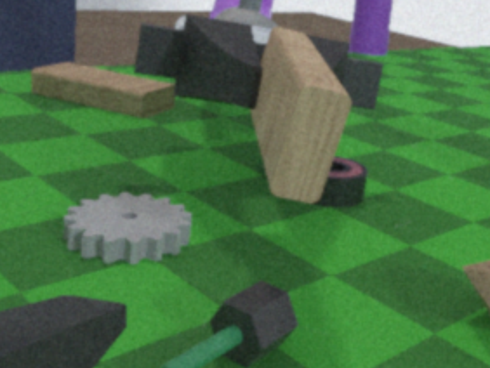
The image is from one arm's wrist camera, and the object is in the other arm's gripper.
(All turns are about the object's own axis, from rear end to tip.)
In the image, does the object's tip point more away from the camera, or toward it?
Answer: toward

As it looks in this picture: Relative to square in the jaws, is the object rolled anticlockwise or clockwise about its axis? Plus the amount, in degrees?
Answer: clockwise, 6°
